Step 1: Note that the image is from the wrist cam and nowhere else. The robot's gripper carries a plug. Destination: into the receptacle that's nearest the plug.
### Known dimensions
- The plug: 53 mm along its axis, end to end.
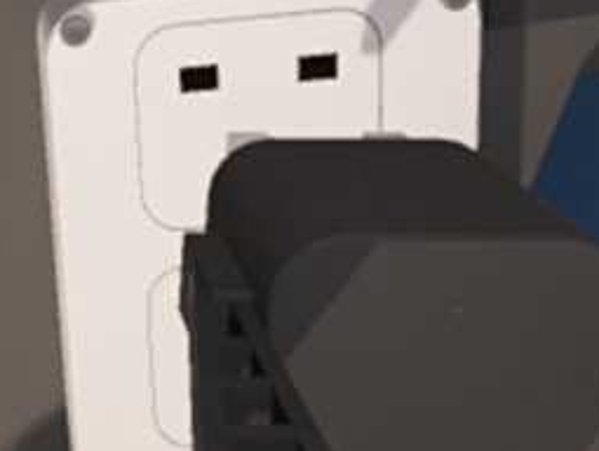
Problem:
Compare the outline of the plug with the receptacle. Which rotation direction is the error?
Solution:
Clockwise
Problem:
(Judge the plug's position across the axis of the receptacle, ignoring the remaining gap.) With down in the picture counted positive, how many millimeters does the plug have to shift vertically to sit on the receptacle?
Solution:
-5.4 mm
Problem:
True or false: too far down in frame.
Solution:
True
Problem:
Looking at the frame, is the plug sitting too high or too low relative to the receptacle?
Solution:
Too low
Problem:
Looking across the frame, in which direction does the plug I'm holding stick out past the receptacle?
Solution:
To the right.
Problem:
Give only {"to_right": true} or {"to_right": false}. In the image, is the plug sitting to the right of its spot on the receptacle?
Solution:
{"to_right": true}
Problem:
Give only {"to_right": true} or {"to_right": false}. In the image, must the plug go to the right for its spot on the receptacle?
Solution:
{"to_right": false}
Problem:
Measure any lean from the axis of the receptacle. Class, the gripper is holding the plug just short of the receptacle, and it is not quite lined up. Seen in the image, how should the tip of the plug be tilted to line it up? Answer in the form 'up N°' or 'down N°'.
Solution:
down 2.0°
